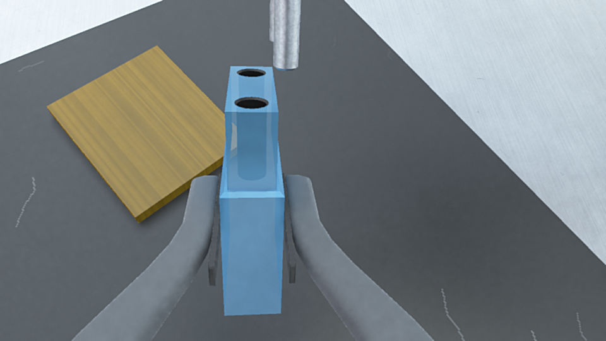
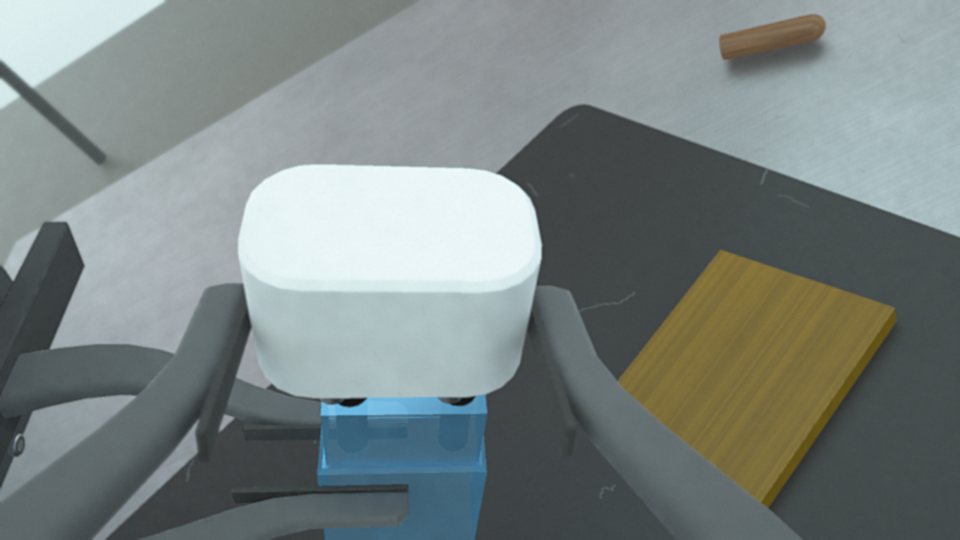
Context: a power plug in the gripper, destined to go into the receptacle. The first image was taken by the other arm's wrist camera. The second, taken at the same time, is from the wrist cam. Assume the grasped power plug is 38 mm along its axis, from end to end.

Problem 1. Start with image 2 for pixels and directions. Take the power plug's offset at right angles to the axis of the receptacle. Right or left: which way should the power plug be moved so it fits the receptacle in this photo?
right
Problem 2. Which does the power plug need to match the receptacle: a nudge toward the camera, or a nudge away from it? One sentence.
It needs a nudge away from the camera.
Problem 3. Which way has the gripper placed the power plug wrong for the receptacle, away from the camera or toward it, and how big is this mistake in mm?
Toward the camera, 6.1 mm.
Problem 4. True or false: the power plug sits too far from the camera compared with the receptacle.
False
